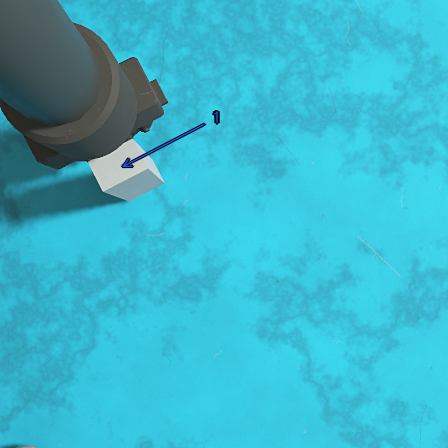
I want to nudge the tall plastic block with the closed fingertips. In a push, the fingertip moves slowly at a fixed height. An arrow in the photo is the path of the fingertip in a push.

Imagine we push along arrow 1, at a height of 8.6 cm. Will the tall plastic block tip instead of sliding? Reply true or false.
true
